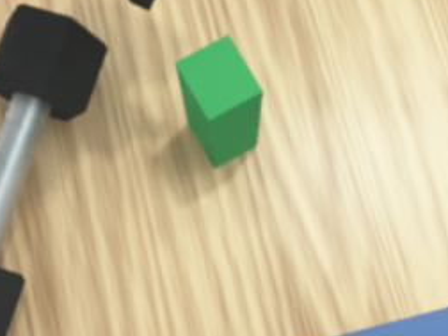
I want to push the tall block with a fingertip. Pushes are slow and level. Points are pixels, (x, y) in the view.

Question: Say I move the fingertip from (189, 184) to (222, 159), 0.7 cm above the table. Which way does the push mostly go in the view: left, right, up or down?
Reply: right

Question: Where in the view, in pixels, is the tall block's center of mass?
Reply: (220, 109)

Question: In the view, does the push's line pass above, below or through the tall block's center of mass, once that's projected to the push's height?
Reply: Below it

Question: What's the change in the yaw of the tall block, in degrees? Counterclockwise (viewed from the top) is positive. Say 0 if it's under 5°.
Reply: 24
